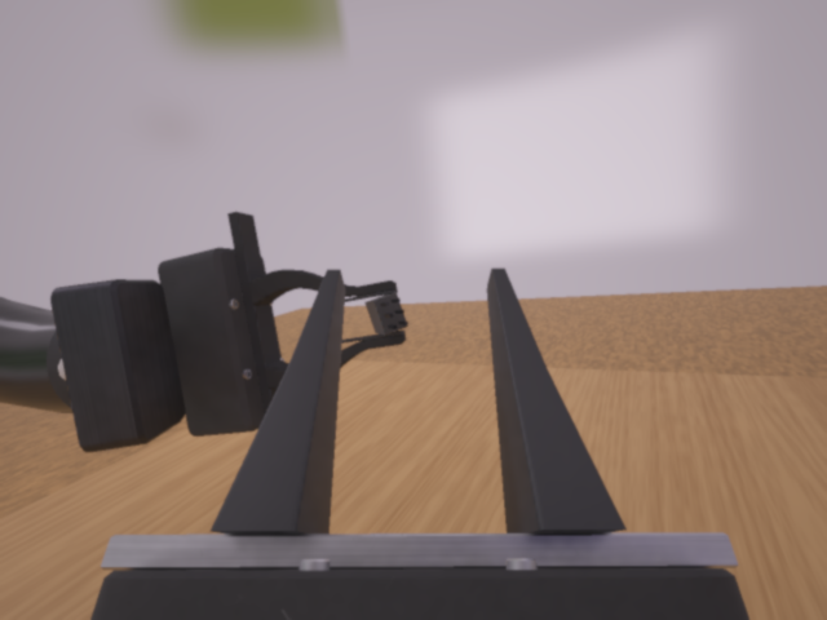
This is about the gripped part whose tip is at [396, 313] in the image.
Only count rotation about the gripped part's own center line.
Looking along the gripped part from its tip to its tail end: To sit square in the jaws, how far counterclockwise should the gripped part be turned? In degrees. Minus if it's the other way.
-9
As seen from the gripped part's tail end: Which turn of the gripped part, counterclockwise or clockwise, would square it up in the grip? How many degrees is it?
9° counterclockwise
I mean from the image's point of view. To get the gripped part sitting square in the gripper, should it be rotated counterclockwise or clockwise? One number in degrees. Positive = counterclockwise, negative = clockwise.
-9
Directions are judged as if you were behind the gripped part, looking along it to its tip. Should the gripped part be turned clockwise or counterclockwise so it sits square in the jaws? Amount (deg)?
9° counterclockwise
